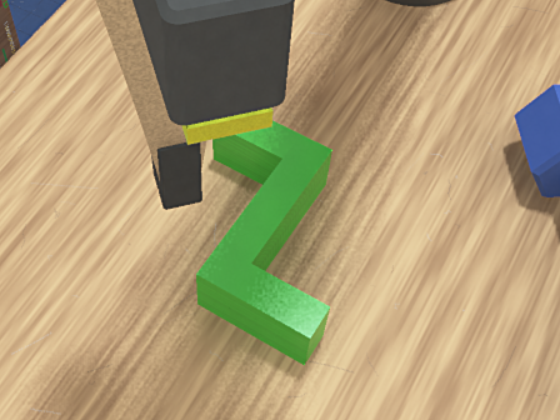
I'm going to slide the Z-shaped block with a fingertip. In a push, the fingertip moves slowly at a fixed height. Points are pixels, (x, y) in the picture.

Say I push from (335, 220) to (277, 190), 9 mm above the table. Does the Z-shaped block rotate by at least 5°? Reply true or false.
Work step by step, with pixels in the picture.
In the picture, it goes mostly left.
The center of mass is at (266, 225). Projected to the push's height, it's at (265, 233).
The push's line passes above the center of mass.
Pushing left, above the center of mass, turns it counterclockwise.
Answer: true
